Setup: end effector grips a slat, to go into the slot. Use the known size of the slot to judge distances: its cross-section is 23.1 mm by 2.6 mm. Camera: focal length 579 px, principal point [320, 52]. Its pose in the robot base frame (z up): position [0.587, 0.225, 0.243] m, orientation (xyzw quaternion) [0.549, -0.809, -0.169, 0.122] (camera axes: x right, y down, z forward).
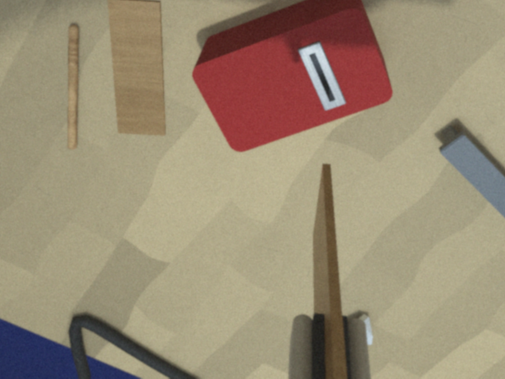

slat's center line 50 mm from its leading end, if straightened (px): [324, 374]
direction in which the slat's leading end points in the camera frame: [-0.02, -0.33, 0.94]

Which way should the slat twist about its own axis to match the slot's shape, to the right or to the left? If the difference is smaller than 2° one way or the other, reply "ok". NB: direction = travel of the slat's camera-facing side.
left

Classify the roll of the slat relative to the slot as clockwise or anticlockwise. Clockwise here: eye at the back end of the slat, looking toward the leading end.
clockwise

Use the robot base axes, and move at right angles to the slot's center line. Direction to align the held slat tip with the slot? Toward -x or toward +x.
-x
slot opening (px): [322, 77]
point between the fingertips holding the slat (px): [327, 330]
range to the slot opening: 23.5 cm
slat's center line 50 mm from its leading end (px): [328, 357]

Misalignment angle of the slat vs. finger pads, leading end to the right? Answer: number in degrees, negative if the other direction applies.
0
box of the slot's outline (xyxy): [308, 52, 335, 102]

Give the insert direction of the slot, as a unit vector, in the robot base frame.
[0.00, 0.00, -1.00]

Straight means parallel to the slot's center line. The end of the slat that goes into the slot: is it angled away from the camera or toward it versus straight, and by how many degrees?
Away from the camera, 5°

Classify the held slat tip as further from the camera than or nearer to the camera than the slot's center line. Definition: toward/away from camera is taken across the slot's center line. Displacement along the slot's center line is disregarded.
nearer

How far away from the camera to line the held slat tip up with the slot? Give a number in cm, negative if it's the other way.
0.70
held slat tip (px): [321, 200]
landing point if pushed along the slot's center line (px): [318, 62]

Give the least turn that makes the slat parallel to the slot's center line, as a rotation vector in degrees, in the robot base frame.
[-2, -4, 0]
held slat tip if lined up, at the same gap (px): [327, 221]
